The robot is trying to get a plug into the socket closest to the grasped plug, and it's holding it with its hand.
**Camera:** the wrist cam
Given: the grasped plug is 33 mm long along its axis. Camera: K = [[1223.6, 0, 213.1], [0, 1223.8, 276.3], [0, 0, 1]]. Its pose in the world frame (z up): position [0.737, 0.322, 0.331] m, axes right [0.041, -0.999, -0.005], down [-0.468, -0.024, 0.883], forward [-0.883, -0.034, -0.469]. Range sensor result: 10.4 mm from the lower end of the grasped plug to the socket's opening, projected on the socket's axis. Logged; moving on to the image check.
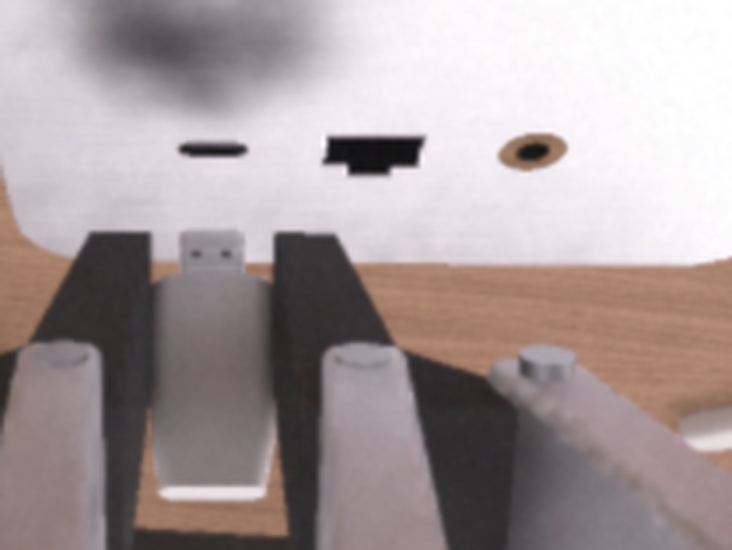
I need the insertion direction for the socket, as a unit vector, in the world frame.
[0.00, 0.00, -1.00]
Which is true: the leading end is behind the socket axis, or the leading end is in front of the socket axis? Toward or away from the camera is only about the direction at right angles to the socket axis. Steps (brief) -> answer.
Leading end at [211, 233], socket at [213, 149]
Gap along the axis ≈ 10.4 mm
Pushed straight in, it lands at [212, 163]
Its miss has a component of 13.5 px away from the viewer
Scale that way ≈ 4.37 px/mm
Offset = 13.5 / 4.37 = 3.1 mm
Answer: behind
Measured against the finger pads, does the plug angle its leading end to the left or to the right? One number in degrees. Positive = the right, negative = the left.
-1
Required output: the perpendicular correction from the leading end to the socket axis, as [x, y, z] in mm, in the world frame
[3.1, 0.0, 0.0]
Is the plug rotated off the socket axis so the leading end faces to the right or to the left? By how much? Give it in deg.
left, 1°
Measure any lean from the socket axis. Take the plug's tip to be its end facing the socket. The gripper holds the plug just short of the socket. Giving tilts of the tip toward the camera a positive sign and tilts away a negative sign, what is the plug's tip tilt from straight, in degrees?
+6°
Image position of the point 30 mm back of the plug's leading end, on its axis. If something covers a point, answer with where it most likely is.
[212, 471]
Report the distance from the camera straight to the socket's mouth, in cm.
15.5 cm
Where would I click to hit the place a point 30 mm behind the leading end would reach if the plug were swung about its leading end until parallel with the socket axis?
[209, 463]
